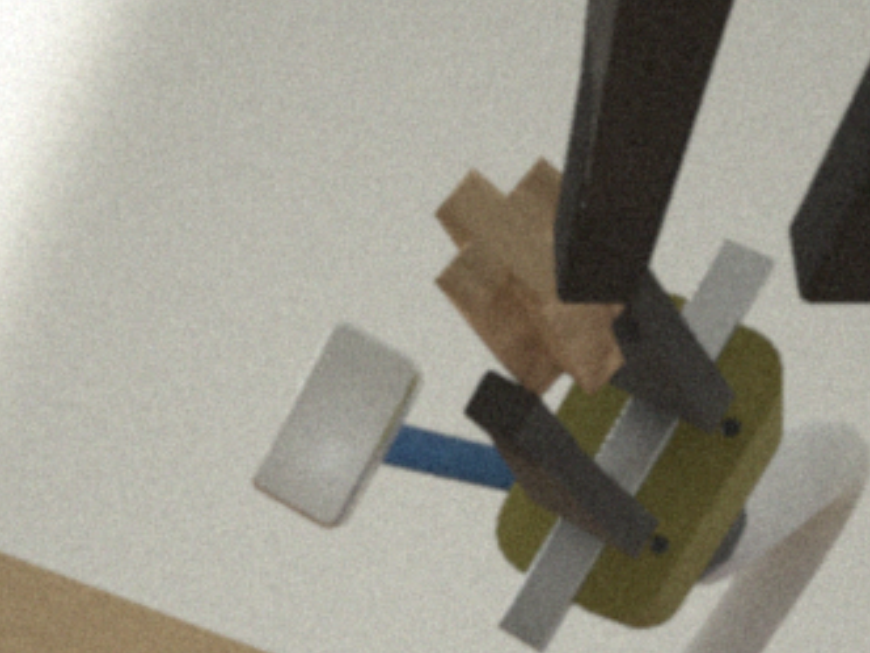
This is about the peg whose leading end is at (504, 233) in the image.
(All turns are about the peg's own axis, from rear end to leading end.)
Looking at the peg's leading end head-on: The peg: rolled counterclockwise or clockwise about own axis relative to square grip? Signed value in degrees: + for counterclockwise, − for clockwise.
-13.6
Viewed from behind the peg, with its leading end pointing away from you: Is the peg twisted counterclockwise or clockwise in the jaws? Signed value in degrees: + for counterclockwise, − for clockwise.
13.6
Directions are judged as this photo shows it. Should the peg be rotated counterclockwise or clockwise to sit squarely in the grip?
counterclockwise
